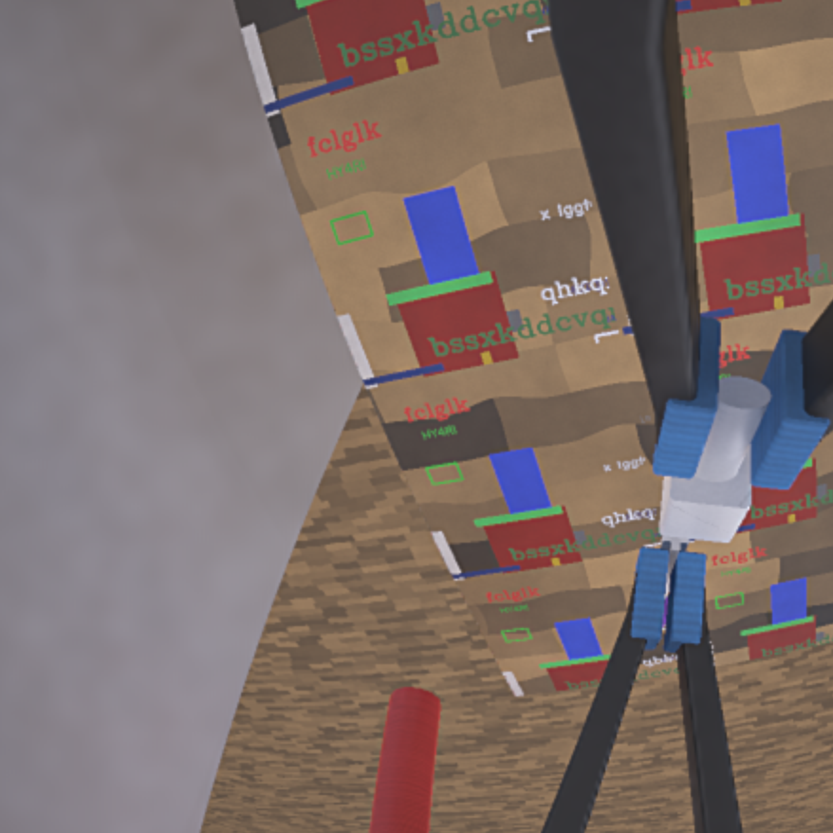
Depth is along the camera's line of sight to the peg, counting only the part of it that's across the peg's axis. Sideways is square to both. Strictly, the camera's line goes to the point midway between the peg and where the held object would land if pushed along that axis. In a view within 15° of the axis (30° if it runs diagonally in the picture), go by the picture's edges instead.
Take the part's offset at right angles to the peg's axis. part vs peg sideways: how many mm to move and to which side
2 mm, left

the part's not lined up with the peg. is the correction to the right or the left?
to the left
